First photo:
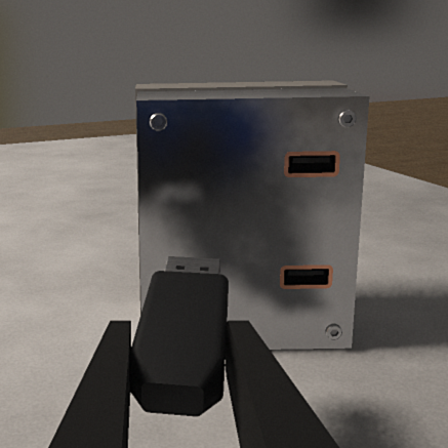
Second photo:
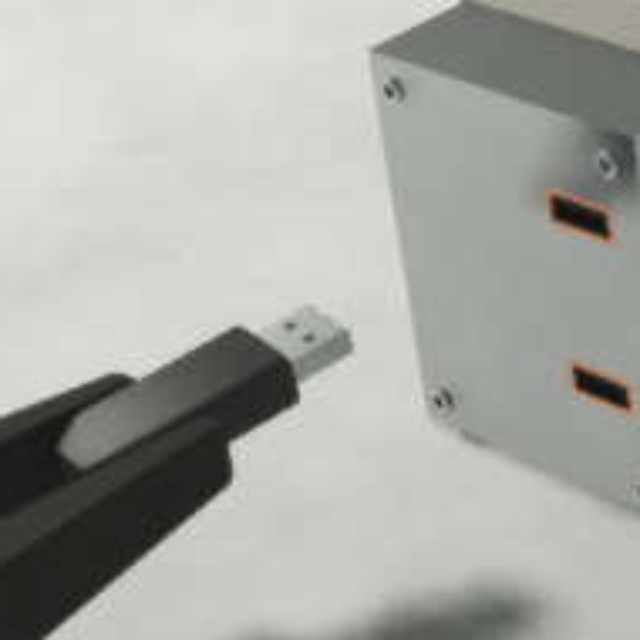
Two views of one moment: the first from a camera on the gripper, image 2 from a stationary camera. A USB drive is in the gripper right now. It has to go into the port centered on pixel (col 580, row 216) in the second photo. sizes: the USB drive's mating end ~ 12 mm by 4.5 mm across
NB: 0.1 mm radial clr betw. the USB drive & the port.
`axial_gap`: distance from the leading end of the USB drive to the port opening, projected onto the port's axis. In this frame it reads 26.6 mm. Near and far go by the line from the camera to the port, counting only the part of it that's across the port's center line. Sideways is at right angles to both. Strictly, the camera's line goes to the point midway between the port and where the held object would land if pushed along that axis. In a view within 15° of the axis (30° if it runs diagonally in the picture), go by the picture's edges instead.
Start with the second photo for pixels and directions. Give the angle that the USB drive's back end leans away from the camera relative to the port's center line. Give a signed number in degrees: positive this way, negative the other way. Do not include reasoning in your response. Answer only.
9
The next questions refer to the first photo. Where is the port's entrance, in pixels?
(311, 164)
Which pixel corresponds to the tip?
(193, 266)
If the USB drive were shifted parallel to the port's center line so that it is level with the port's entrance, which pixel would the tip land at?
(187, 229)
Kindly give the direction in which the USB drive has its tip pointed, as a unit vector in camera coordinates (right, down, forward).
[0.14, -0.35, 0.93]
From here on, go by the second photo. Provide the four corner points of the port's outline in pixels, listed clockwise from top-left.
(550, 193), (607, 213), (610, 240), (553, 219)
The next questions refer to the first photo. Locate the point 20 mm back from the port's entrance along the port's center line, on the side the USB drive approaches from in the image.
(332, 182)
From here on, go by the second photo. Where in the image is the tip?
(331, 327)
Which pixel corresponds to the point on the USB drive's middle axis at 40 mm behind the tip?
(119, 448)
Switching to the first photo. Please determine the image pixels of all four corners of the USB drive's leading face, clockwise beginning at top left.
(167, 255), (220, 258), (220, 276), (167, 273)
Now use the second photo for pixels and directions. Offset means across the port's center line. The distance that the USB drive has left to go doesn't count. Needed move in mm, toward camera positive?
37 mm
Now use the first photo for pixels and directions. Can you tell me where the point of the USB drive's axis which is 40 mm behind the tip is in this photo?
(177, 369)
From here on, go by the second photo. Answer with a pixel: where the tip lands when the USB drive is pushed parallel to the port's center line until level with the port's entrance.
(450, 257)
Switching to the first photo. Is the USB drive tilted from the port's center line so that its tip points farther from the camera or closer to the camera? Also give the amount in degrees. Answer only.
closer, 1°
